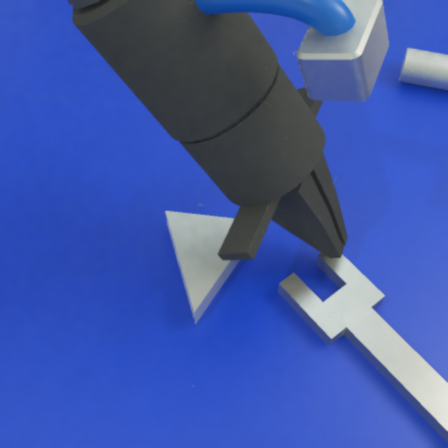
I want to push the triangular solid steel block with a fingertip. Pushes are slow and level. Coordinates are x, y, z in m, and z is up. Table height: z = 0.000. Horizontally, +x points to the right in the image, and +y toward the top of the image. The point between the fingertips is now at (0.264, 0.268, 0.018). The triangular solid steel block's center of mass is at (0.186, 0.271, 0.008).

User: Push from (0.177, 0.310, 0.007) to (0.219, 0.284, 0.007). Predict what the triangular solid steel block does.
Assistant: It slides, and turns clockwise by about 15° (seen from above).
